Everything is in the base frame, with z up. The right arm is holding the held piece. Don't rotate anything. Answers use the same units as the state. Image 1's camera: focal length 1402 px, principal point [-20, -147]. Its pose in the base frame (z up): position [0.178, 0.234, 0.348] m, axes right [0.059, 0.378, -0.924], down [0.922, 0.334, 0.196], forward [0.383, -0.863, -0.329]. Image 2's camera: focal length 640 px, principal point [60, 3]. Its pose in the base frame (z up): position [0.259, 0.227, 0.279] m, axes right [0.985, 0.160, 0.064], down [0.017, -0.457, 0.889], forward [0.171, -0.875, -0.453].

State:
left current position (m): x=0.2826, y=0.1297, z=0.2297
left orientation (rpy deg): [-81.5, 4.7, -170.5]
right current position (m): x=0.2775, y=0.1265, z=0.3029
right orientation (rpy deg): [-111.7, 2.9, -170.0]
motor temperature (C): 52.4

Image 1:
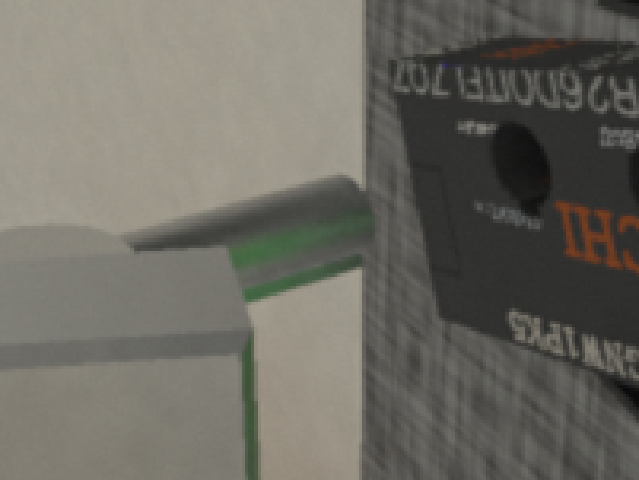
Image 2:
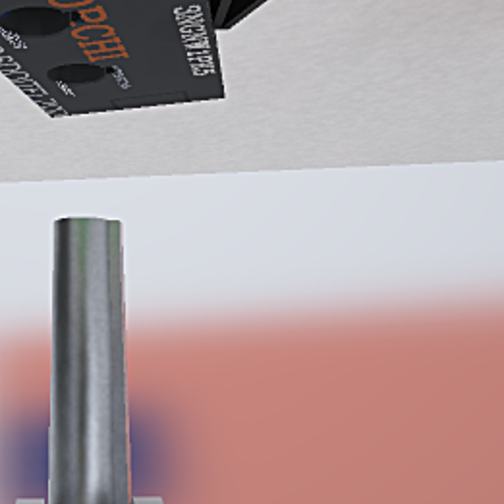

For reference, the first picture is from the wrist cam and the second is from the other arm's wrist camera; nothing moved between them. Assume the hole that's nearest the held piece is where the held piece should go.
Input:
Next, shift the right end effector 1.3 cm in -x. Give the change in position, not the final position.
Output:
x=-0.0130, y=0.0000, z=0.0000

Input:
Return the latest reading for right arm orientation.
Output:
[-111.7, 2.9, -170.0]
